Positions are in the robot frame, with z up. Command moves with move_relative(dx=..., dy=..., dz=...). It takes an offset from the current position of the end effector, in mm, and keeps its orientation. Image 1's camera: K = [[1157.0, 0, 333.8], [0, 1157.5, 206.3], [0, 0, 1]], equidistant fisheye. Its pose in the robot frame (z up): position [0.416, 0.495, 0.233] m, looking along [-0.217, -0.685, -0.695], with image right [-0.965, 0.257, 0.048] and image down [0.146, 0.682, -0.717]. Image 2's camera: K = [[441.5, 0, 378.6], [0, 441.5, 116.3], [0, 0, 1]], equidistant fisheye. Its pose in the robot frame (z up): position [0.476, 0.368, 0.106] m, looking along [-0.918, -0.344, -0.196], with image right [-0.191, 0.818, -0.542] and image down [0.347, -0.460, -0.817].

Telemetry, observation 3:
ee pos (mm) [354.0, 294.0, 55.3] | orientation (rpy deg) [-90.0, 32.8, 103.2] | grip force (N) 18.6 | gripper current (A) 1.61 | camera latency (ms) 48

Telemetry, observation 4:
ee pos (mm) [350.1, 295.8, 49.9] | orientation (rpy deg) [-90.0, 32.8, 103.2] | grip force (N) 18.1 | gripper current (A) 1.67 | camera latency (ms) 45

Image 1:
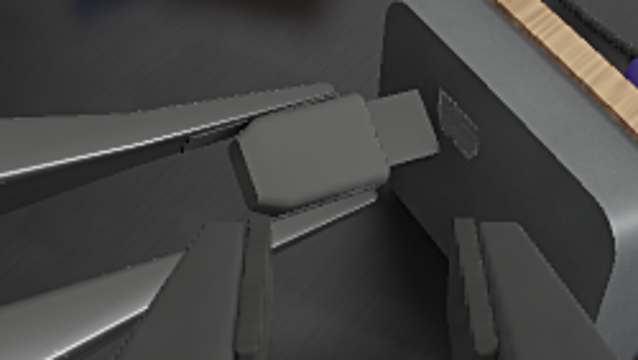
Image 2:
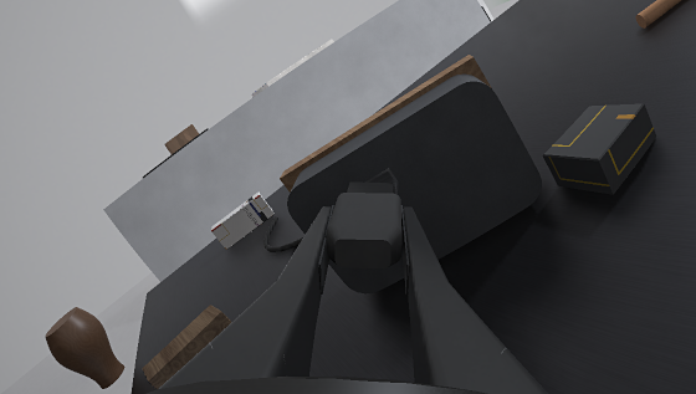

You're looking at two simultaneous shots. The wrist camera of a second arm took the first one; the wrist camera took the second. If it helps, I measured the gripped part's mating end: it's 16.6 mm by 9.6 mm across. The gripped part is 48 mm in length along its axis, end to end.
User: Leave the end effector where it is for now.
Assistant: move_relative(dx=0.0, dy=0.0, dz=0.0)
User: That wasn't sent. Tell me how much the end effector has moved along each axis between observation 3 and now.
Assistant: [-3.9, 1.8, -5.4]
